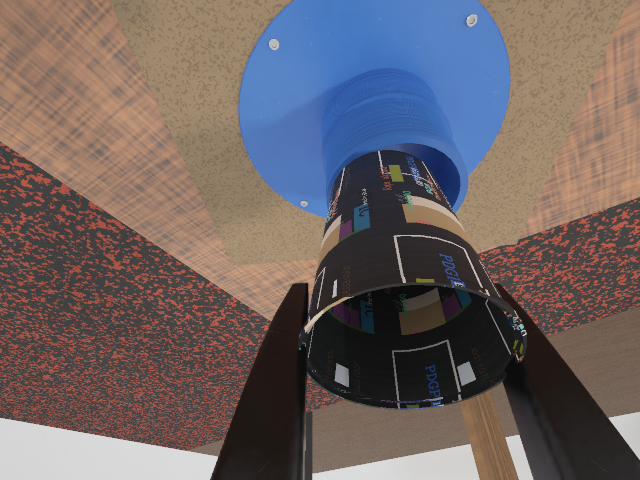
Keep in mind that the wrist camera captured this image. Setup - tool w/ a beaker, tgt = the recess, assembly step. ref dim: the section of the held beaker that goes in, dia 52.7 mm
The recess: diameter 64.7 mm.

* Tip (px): (383, 198)
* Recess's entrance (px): (395, 197)
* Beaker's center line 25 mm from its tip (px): (387, 229)
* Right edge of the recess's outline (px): (460, 182)
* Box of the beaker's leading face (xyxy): [331, 150, 437, 239]
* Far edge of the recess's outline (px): (403, 237)
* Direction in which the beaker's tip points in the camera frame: [0.06, -0.64, 0.77]
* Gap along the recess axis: 4.8 mm
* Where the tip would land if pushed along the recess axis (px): (381, 192)

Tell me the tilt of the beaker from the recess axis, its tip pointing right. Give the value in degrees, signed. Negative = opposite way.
1

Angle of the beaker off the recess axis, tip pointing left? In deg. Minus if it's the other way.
-1

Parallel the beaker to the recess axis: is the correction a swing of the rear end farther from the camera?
Yes

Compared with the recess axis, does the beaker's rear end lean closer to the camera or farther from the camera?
Closer

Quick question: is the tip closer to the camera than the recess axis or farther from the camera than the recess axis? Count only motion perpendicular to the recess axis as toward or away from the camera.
Closer

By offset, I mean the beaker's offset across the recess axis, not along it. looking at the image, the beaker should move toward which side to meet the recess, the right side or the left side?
the right side
